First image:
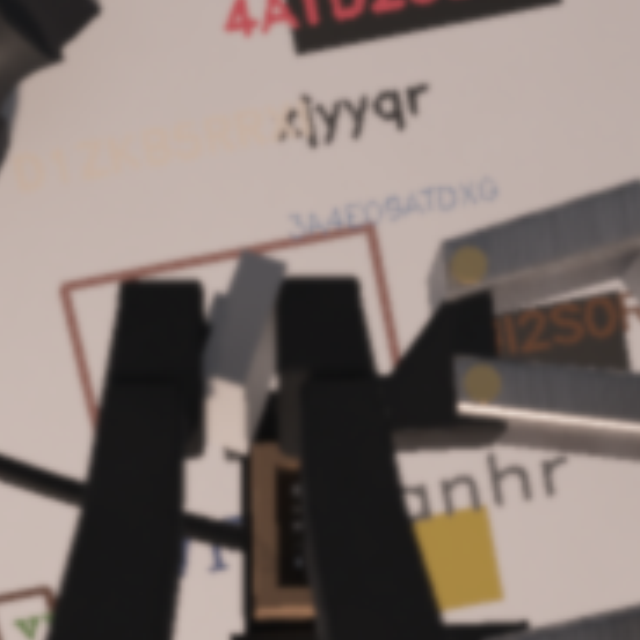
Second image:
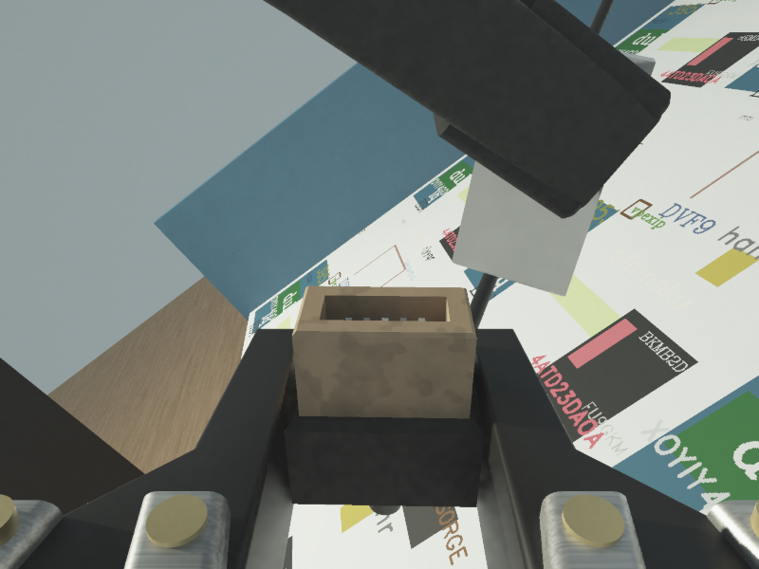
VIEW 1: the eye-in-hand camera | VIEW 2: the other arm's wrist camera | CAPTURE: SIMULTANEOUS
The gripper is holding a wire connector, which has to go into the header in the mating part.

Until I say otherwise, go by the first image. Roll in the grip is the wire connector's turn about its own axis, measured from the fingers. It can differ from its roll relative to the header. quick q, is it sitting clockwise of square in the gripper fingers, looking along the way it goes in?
yes
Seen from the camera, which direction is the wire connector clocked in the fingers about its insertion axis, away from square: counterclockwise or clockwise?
clockwise
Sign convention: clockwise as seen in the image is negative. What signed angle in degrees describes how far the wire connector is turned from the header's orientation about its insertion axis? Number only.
-20
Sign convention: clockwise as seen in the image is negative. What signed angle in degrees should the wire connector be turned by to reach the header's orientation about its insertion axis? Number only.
20
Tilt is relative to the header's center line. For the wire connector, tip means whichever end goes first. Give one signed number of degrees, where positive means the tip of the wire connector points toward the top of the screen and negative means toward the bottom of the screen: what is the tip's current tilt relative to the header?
-9
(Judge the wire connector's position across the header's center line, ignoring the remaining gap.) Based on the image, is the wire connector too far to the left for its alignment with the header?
Yes
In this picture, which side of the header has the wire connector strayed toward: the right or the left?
It has strayed toward the left.
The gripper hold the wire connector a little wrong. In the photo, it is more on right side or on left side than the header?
Left side
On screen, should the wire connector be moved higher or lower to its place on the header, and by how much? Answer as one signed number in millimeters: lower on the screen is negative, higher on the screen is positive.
-14.1 mm
